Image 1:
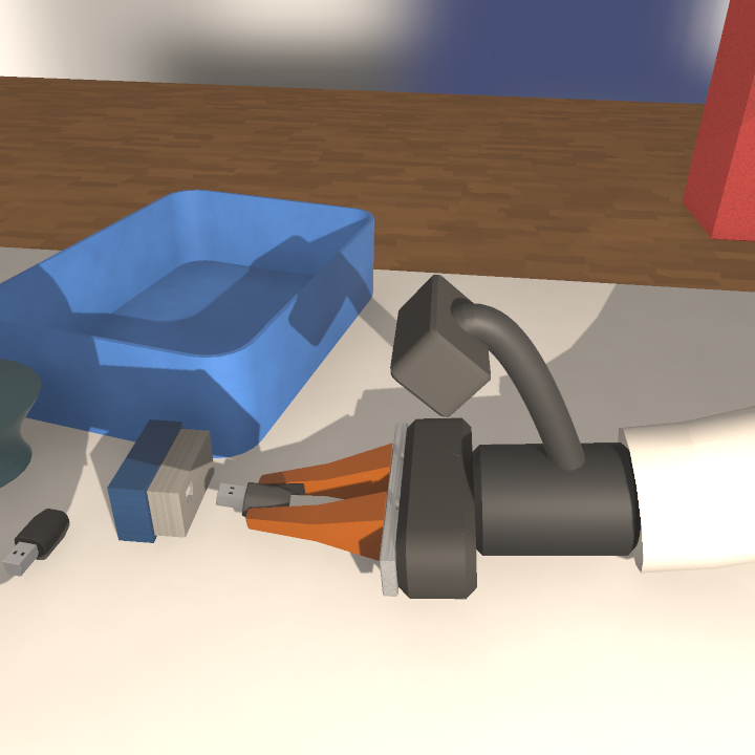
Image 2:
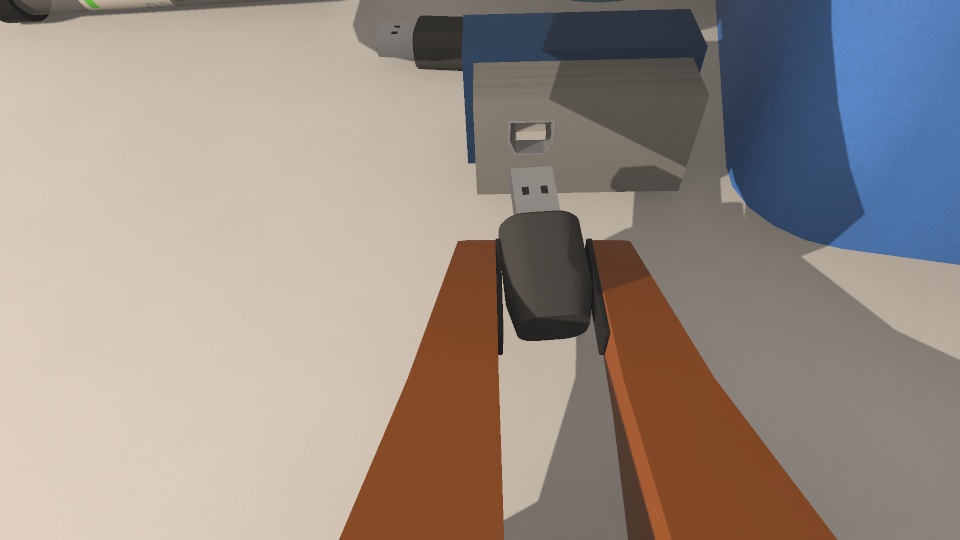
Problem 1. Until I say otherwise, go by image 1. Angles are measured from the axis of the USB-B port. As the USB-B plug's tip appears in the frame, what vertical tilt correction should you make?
Tip tilted down
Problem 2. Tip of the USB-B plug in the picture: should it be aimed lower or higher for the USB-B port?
lower
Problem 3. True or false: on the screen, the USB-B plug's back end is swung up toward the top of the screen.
False
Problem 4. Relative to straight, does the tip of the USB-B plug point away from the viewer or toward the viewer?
toward
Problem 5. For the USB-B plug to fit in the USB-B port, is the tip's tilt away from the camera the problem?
No
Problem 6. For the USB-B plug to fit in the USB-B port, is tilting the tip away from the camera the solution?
Yes
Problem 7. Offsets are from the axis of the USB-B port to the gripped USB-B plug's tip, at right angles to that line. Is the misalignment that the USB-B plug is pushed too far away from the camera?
No
